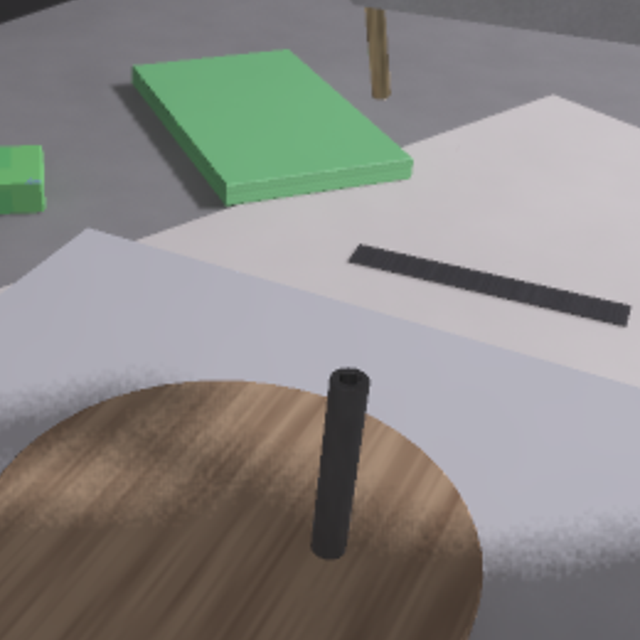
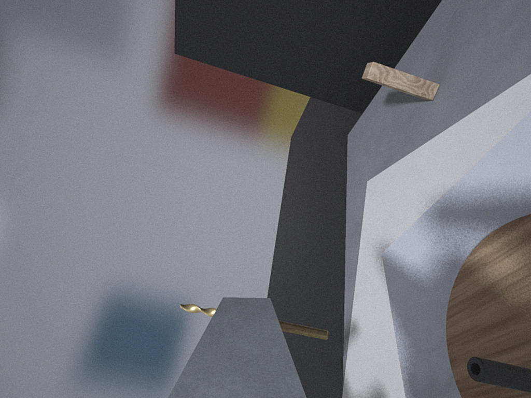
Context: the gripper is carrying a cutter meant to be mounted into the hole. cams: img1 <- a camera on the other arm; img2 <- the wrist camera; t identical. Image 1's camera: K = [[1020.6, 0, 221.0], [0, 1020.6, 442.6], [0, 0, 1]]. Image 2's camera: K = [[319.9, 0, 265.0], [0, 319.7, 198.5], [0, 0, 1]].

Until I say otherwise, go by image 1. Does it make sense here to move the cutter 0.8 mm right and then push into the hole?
No. Swing the cutter's rear end 10° right and 14° away from the camera, pivoting on its leading end. Then make that move, and push it straight in.
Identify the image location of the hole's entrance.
[350, 378]
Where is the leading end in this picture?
[381, 95]
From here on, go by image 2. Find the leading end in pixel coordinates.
[327, 335]
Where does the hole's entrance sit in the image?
[475, 368]
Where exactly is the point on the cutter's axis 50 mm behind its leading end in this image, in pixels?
[190, 308]
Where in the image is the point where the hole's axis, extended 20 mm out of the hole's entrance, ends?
[426, 358]
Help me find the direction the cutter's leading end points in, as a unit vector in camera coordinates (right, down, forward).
[0.98, 0.14, -0.14]
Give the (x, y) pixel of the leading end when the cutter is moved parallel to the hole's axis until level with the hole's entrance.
[473, 367]
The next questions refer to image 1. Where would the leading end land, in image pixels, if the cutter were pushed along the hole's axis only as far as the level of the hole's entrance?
[345, 378]
